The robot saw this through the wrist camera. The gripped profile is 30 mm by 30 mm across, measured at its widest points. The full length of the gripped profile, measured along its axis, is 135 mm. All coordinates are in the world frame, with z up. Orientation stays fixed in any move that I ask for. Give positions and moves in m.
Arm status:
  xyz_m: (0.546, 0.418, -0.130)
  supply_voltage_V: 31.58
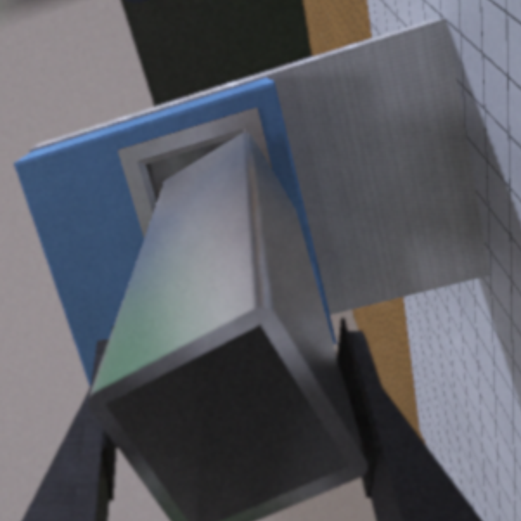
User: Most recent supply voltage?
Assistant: 31.58 V
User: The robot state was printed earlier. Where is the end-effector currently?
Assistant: (0.546, 0.418, -0.130)
